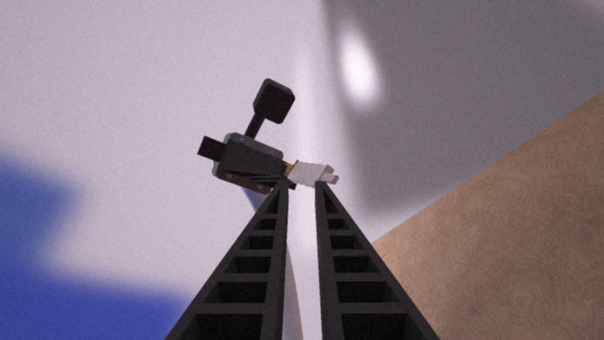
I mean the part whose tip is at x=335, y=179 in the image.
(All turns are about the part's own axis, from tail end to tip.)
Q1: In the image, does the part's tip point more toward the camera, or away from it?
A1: toward
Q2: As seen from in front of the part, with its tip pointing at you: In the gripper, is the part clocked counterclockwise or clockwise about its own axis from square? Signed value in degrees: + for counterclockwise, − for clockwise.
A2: -14
